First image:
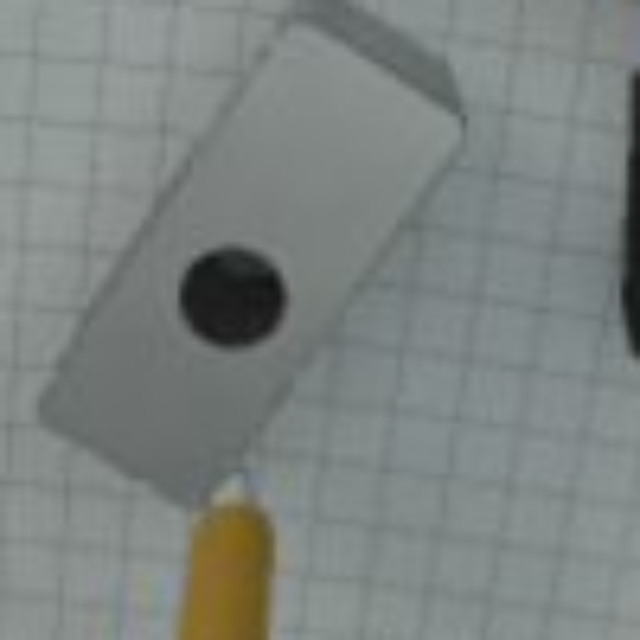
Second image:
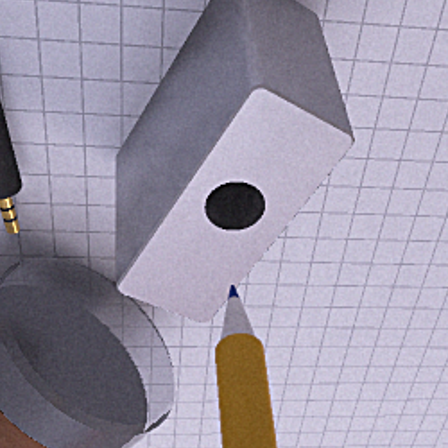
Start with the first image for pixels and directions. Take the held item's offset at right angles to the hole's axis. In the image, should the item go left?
Yes
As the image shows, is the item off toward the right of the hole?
Yes
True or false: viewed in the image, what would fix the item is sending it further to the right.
False
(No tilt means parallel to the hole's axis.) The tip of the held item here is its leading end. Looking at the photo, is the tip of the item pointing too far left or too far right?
It's pointing too far left.
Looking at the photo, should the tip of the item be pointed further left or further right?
It should be pointed further right.
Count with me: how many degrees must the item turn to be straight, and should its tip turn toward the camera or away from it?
4 degrees, away from the camera.
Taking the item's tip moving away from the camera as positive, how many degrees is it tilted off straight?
-4°
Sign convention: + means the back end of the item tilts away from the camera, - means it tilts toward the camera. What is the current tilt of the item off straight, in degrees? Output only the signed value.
+4
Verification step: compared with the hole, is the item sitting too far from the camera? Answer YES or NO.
YES
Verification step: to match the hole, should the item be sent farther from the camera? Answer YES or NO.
NO
